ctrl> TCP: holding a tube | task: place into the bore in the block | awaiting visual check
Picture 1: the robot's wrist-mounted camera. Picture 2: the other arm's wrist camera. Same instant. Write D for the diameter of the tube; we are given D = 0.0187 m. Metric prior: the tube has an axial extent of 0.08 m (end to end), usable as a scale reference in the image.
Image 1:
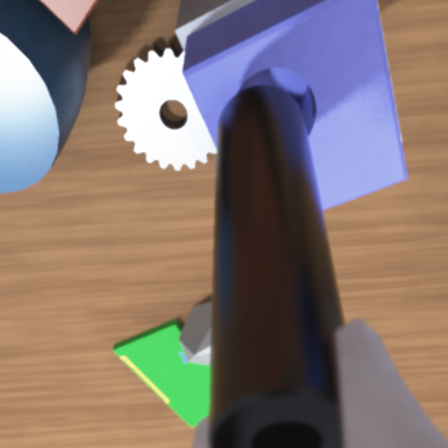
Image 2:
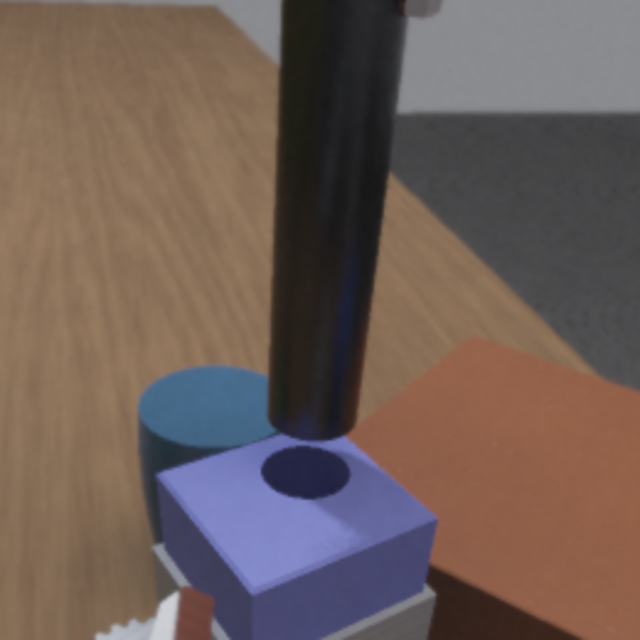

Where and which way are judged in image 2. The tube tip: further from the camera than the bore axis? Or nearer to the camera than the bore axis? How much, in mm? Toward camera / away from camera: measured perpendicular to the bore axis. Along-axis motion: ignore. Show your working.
Image 2: leading end at (312, 415), bore at (305, 471)
Image 1: leading end at (261, 134), bore at (273, 115)
Let g be the gap along the axis, d the offset away from image 2's camera, and s the offset to the right in image 2
s ≈ 0.7 mm
In image 2 it looks 11.5 mm out along the axis: 0.8 g + 0.59 d = 11.5
In image 1 it looks -3.0 mm across the axis (right is positive): -0.94 d + 0.34 s = -3.0
Solving: g = 11.8 mm, d = 3.4 mm
Answer: further, 3.4 mm
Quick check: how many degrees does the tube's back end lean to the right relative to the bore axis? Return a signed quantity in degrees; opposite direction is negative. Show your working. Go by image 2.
Leading end at (312, 415)
50 mm back along its center line: (333, 153)
If it were straight, that would be at (326, 152)
The difference has a component of 6.9 px to the right
At about 6.16 px/mm, that's 6.9 / 6.16 = 1.1 mm
Its back end leans asin(1.1 / 50) = 1° that way, so its leading end points to the left
Answer: 1
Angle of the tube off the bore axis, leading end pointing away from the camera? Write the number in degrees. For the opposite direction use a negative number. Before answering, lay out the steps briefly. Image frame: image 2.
Leading end at (312, 415)
50 mm back along its center line: (333, 153)
If it were straight, that would be at (326, 152)
The difference has a component of 0.6 px nearer to the camera
At about 1.77 px/mm, that's 0.6 / 1.77 = 0.3 mm
Its back end leans asin(0.3 / 50) = 0° that way
Answer: 0
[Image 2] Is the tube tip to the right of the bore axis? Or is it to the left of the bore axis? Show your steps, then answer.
Leading end at (312, 415), bore at (305, 471)
Gap along the axis ≈ 11.8 mm
Pushed straight in, it lands at (309, 462)
Its miss has a component of 3.1 px to the right
Scale that way ≈ 4.67 px/mm
Offset = 3.1 / 4.67 = 0.7 mm
Answer: right
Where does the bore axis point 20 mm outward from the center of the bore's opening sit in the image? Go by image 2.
(310, 388)
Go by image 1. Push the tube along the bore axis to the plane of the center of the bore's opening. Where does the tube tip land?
(259, 109)
